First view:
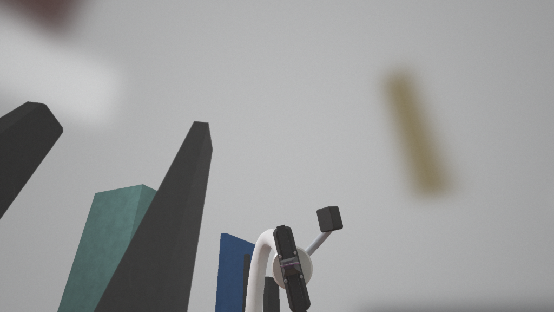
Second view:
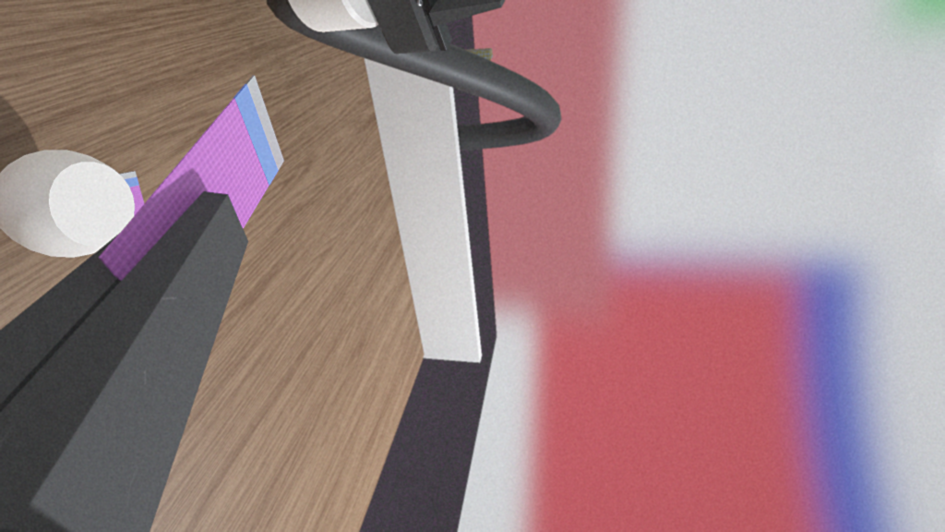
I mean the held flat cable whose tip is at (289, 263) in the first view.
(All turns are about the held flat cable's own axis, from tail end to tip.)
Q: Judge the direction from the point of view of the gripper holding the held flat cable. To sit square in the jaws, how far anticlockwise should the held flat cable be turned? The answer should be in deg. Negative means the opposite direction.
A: -3

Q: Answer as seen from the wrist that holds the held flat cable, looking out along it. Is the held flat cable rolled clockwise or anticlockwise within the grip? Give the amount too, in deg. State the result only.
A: anticlockwise, 3 degrees
